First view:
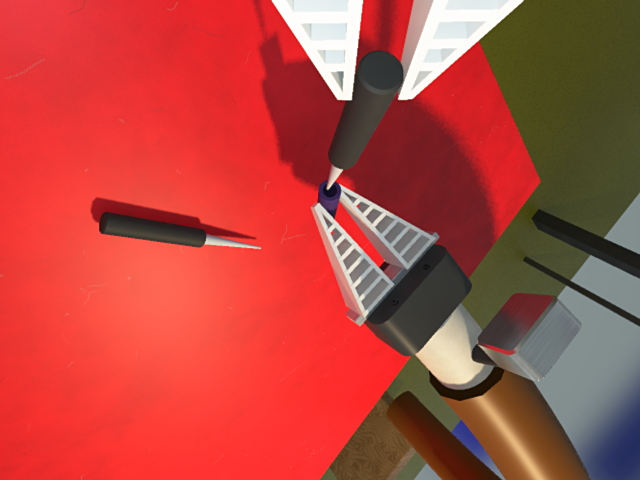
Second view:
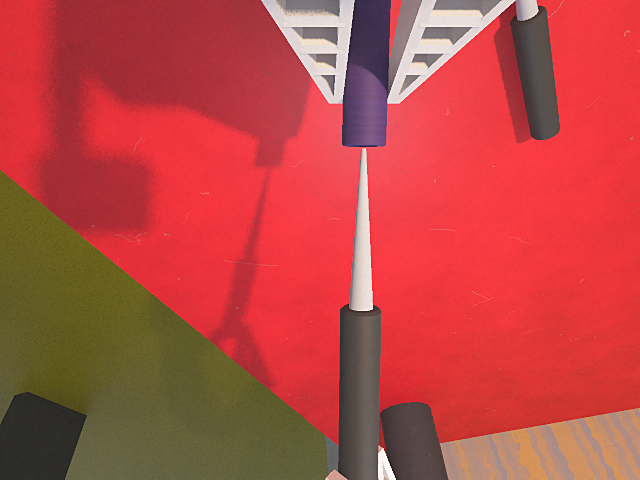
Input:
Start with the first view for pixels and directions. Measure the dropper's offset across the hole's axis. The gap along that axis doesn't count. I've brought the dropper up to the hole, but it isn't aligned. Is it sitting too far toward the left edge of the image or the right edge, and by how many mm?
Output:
The left edge, 1.6 mm
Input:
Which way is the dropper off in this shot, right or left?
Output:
It's off to the left.
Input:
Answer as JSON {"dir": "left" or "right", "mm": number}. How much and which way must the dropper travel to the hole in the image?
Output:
{"dir": "right", "mm": 1.6}
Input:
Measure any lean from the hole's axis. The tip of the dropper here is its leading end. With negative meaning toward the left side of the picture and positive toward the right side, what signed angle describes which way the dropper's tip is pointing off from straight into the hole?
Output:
-5°
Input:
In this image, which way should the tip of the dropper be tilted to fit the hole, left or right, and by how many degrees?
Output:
Right, 5 degrees
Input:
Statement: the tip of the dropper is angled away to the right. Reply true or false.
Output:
false
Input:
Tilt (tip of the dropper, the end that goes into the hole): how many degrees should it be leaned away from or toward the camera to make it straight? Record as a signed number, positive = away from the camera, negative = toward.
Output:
-3°
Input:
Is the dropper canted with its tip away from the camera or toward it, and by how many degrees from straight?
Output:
Tip away from the camera, 3°
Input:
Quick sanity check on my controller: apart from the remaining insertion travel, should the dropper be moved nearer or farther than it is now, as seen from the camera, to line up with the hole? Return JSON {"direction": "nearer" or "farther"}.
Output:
{"direction": "nearer"}
